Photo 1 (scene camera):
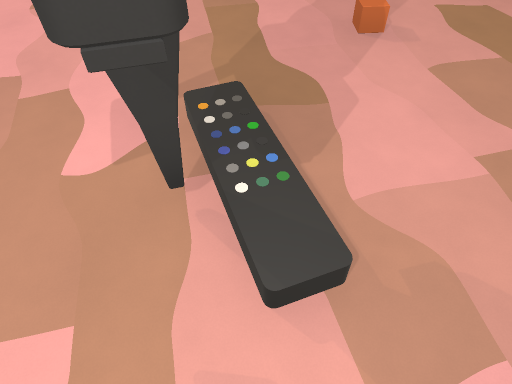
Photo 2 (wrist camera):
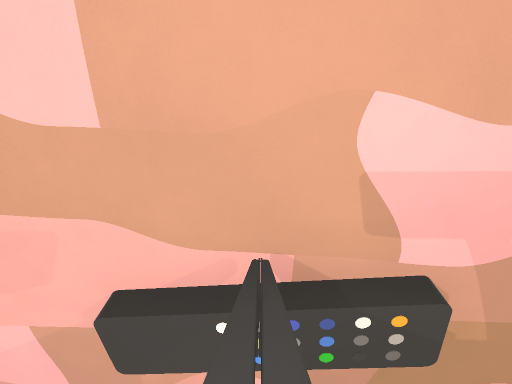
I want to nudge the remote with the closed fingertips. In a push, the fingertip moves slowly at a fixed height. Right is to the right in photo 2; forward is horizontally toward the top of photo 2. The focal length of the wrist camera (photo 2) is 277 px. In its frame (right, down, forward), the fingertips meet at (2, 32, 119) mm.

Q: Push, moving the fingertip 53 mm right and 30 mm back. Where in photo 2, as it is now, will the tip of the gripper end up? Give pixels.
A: (371, 316)

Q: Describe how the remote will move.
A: It slides, and turns clockwise by about 10° (seen from above).

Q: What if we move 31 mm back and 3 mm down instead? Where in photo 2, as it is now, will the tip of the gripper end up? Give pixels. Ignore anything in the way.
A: (260, 310)

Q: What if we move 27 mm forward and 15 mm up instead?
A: (260, 232)

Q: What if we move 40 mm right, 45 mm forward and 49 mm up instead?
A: (462, 260)

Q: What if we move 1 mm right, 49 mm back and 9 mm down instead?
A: (261, 324)
